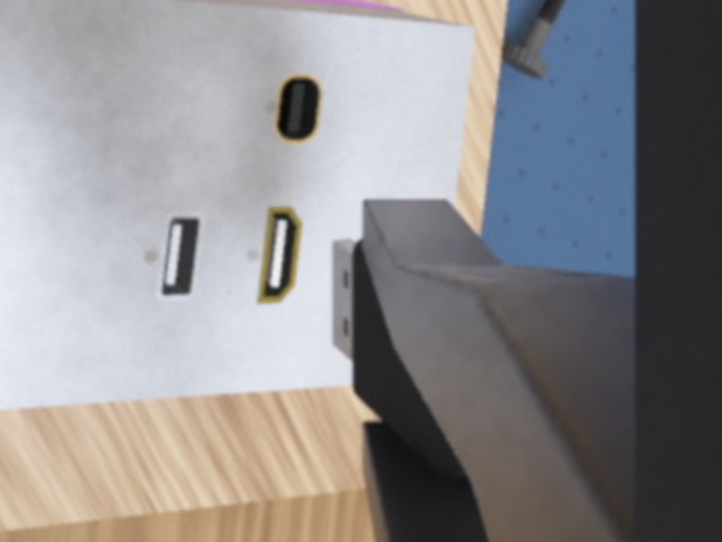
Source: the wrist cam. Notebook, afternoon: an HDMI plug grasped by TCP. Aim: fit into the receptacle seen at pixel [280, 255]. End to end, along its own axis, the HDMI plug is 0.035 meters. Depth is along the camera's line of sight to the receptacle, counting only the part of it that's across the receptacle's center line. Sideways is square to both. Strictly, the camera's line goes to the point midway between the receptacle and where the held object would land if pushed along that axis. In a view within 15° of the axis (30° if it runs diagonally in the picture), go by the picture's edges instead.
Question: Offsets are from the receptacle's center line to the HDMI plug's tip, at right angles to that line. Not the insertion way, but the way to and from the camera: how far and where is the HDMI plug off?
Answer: 12.2 mm too close to the camera
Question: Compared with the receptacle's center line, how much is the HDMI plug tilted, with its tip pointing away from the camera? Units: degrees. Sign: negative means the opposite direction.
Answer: 2
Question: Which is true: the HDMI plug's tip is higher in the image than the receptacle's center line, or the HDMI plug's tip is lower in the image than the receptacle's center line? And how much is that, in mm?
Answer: Higher, 1.7 mm
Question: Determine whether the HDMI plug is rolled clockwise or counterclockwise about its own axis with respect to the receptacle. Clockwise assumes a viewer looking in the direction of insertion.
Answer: Counterclockwise
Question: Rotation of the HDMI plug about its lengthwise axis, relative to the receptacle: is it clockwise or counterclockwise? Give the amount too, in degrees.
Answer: Counterclockwise, 7°
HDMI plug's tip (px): (346, 289)
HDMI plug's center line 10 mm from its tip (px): (382, 316)
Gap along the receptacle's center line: 38.0 mm
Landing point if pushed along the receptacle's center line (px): (235, 208)
